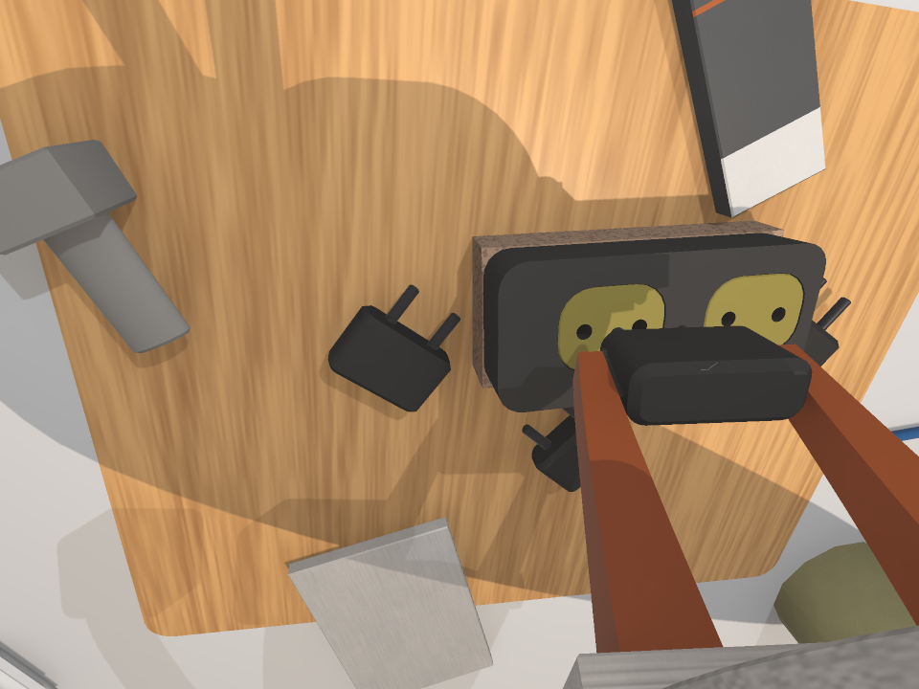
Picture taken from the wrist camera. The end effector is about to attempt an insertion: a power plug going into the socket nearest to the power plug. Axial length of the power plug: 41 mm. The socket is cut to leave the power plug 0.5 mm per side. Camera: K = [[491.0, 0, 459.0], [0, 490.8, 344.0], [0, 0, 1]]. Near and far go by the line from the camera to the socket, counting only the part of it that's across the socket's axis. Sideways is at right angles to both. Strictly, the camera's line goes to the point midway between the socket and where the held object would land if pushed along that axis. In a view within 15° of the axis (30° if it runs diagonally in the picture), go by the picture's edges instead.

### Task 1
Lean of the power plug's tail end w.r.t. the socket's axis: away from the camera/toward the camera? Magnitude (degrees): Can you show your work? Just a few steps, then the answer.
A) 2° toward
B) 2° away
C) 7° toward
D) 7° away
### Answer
Tip at (649, 332)
30 mm back along its center line: (698, 375)
If it were straight, that would be at (715, 376)
The difference has a component of 12.7 px toward the camera
At about 3.28 px/mm, that's 12.7 / 3.28 = 3.9 mm
Its tail end leans asin(3.9 / 30) = 7° that way, so its tip points away from the camera
=> C
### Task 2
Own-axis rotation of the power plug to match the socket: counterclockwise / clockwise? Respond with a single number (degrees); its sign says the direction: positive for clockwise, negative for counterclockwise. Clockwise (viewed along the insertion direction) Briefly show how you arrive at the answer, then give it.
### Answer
Across its tip, its midline runs from (648, 339) to (650, 325)
Matched to the socket, that would run from (648, 339) to (650, 325)
So it's rolled about 0°
=> 0
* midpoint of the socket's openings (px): (612, 329)
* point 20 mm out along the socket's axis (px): (644, 353)
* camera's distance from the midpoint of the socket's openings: 16.6 cm
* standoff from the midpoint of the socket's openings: 14.9 mm
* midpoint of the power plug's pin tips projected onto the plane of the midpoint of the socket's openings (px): (624, 316)
